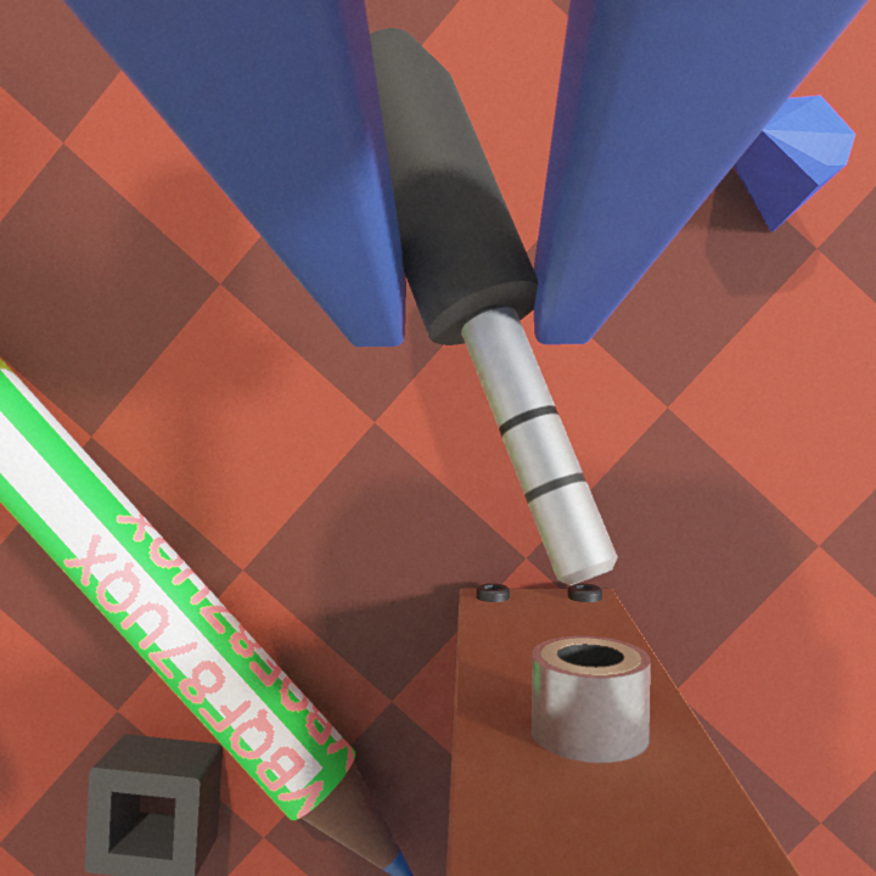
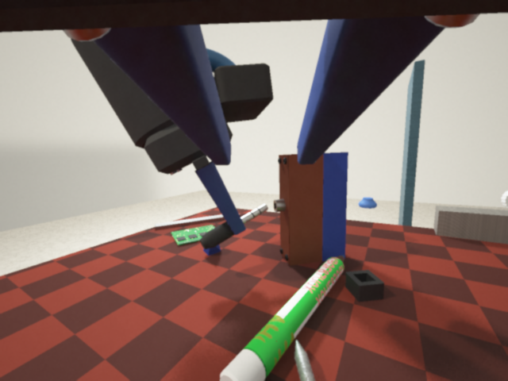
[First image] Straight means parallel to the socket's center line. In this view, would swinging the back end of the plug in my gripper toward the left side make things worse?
Yes
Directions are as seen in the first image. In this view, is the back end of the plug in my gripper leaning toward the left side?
Yes
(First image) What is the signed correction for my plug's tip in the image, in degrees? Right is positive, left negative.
-22.5°
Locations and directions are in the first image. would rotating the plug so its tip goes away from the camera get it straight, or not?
yes
